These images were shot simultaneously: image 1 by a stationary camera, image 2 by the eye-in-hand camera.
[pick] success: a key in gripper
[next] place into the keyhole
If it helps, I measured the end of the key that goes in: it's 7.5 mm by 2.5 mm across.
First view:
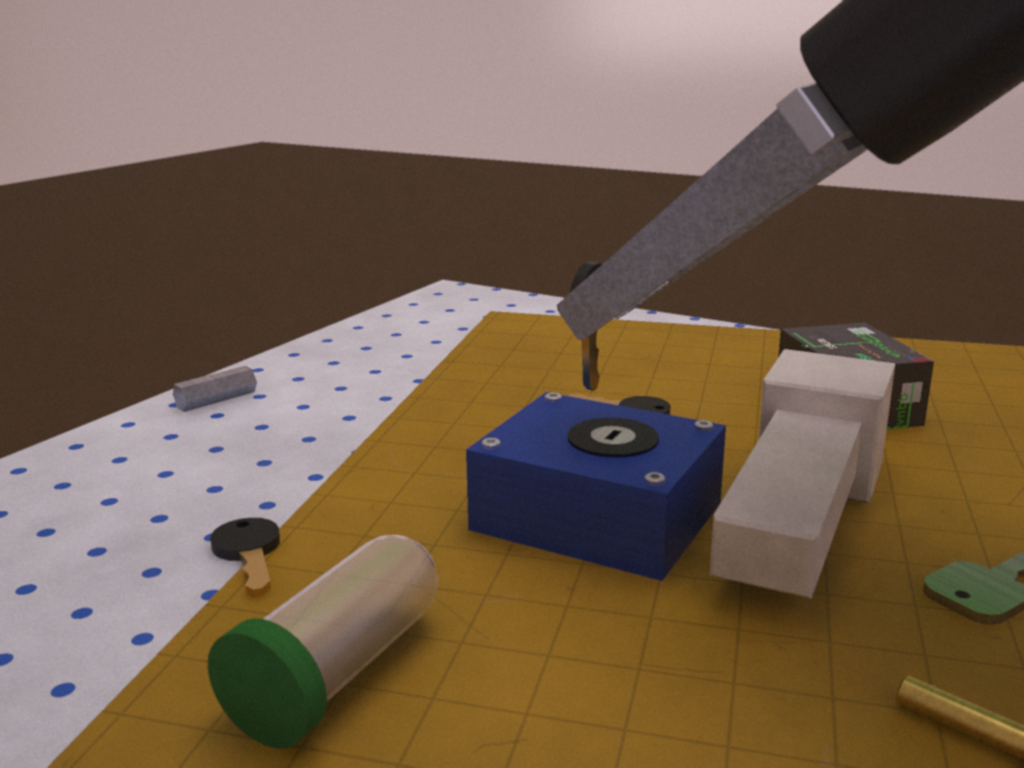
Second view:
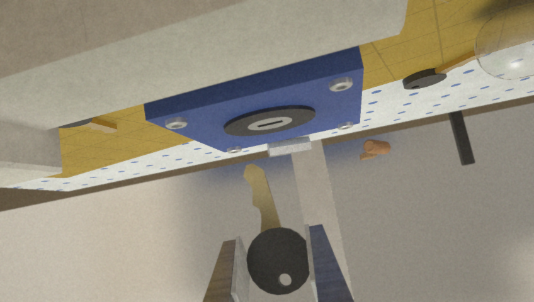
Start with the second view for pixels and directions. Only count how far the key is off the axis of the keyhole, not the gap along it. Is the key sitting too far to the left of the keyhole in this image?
Yes

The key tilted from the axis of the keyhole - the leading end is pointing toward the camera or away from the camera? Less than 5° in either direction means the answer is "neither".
neither

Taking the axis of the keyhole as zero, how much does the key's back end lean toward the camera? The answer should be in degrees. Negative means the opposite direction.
2.3

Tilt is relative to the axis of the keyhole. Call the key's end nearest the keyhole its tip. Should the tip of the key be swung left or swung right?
It should be swung right.

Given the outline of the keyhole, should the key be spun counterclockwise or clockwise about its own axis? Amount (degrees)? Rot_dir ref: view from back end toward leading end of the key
2.9° counterclockwise

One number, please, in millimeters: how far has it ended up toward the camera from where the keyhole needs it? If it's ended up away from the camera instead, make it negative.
-14 mm

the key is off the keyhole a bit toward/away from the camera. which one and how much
away, 14 mm
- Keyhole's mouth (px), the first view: x=613, y=435
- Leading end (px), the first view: x=592, y=388
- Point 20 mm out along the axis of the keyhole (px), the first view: x=614, y=373
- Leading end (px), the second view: x=250, y=164
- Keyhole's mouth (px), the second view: x=270, y=123
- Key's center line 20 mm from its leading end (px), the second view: x=268, y=224
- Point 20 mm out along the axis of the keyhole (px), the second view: x=282, y=189
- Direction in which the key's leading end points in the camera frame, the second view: [-0.30, -0.93, 0.20]
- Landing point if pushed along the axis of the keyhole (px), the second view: x=245, y=137
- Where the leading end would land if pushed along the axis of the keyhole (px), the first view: x=591, y=415

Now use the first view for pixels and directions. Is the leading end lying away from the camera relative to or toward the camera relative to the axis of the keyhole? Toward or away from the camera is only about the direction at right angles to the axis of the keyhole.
Away

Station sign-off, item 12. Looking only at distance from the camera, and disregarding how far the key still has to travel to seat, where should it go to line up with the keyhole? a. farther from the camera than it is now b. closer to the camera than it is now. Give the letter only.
b
